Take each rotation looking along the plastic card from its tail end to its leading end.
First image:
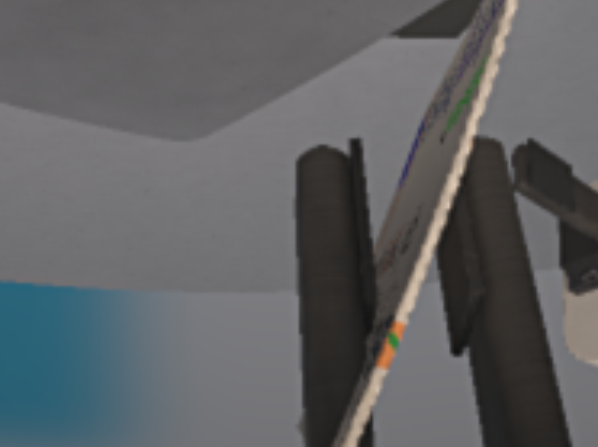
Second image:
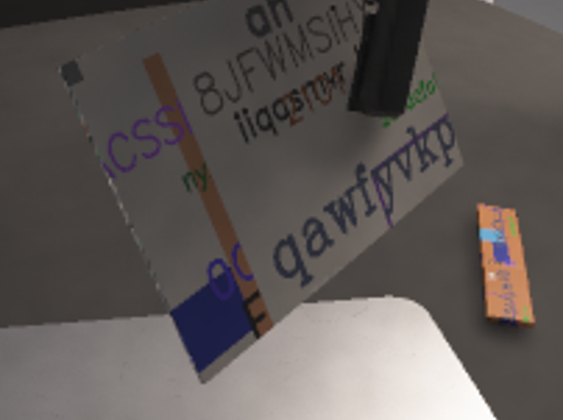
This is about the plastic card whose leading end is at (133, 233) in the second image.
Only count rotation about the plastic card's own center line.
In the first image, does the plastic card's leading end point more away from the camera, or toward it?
away

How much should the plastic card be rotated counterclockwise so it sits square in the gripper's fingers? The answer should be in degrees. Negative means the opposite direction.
22.8
